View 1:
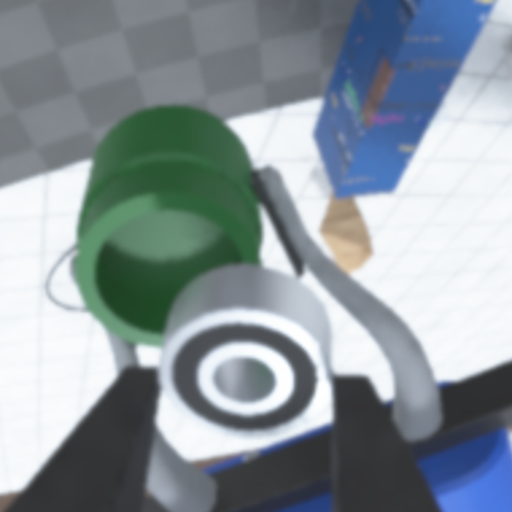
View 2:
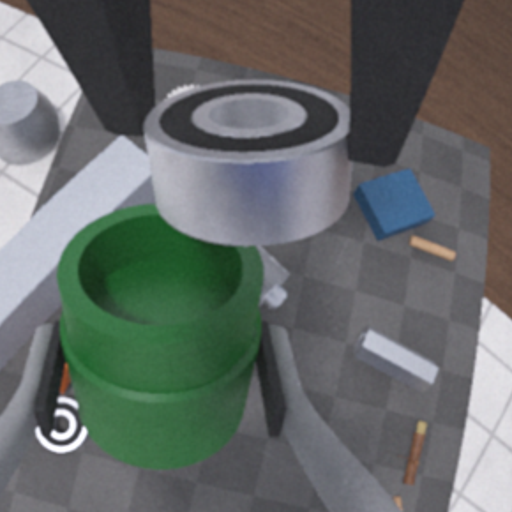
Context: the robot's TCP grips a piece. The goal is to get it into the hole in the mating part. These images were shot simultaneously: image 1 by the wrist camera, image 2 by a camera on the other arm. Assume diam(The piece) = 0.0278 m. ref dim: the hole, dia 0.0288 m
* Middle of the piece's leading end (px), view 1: [250, 332]
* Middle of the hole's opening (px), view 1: [168, 276]
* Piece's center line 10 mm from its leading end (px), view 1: [245, 372]
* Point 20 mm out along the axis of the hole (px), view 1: [167, 343]
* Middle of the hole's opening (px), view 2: [160, 263]
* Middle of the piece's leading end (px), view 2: [252, 188]
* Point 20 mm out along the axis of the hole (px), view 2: [160, 164]
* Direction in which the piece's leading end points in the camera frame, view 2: [0.10, 0.64, 0.76]
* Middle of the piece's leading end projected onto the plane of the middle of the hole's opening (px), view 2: [238, 284]
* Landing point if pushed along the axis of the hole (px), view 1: [242, 268]
